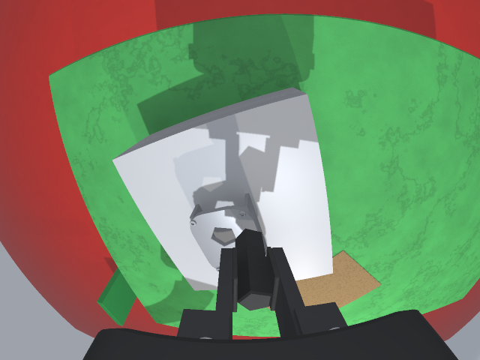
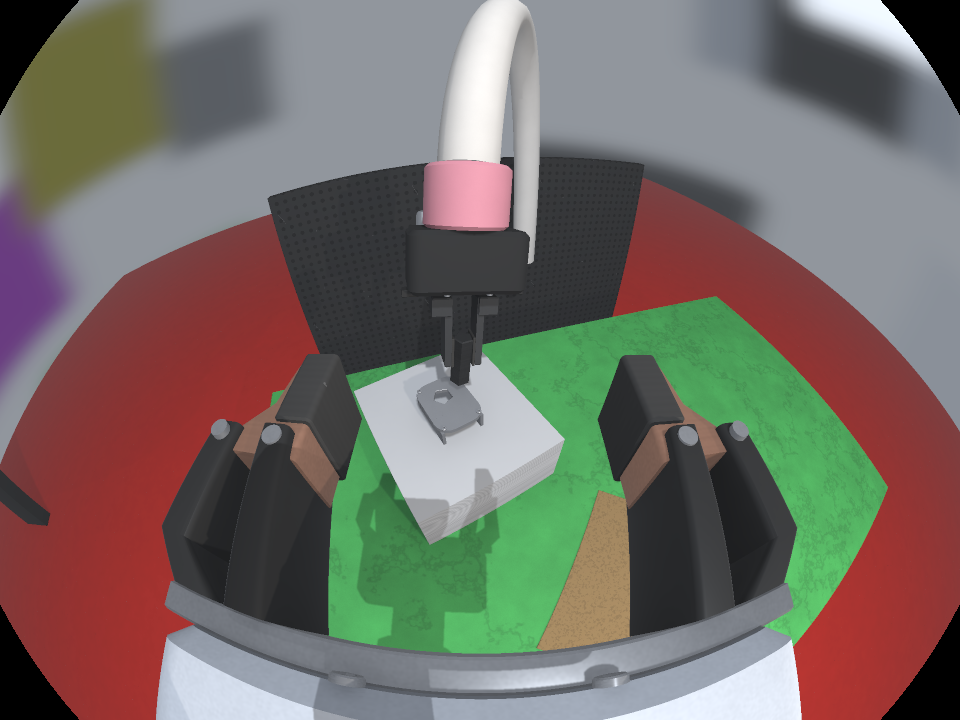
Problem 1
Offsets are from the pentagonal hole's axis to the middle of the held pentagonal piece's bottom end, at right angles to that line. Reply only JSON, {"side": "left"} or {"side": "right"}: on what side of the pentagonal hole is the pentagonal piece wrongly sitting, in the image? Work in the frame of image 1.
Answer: {"side": "right"}

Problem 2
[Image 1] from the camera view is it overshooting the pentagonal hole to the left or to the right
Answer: to the right

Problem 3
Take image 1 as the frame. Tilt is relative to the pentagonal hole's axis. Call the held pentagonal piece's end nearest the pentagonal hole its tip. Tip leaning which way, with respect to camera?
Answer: Away from the camera.

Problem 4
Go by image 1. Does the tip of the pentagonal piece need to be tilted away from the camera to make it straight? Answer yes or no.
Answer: no

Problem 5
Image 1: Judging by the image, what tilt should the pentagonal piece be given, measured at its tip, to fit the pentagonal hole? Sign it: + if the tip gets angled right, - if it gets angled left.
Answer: 7.3°

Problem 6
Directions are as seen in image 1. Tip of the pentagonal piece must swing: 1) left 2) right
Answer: 2

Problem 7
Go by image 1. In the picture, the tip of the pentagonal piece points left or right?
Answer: left

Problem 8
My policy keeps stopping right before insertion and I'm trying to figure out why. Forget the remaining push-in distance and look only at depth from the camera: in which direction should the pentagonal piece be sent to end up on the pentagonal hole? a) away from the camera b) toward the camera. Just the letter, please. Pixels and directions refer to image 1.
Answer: a

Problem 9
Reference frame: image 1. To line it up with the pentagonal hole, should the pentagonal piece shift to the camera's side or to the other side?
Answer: the other side

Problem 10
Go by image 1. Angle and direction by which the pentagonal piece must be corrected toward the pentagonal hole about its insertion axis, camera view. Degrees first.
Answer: 18.0° counterclockwise

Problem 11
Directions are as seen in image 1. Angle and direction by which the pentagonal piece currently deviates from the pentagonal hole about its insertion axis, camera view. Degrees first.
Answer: 18.0° clockwise
